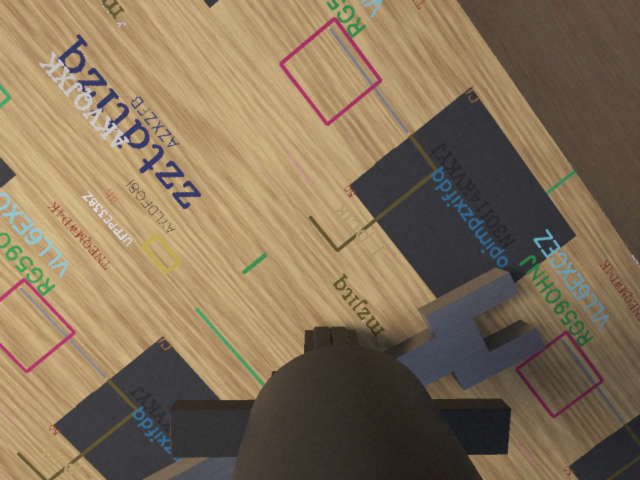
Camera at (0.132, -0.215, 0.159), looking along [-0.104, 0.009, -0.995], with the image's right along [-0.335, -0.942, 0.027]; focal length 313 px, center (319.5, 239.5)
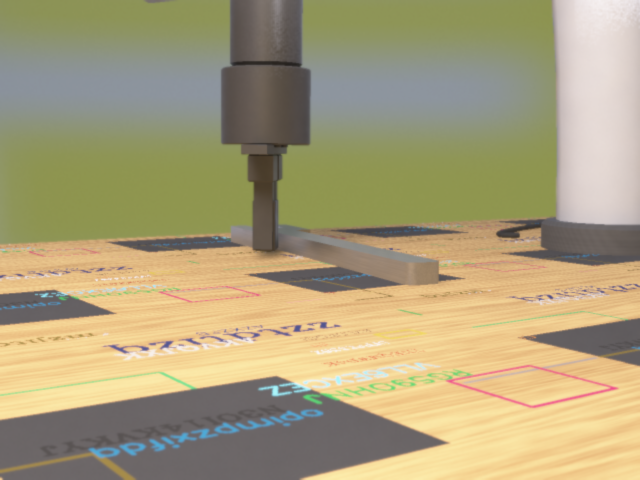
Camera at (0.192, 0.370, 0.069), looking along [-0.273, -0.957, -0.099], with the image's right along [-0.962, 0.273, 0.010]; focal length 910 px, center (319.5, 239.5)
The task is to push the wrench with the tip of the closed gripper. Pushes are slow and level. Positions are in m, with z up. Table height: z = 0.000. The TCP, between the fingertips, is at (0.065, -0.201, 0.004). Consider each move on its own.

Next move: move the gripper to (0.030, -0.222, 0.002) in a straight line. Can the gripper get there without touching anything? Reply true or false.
false

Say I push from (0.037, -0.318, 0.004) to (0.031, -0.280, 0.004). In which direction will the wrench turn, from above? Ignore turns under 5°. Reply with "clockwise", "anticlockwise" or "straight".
straight

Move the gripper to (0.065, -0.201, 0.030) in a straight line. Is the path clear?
Yes

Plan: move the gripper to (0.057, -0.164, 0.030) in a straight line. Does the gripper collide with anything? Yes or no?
No

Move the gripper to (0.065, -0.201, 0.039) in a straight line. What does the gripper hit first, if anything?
Nothing
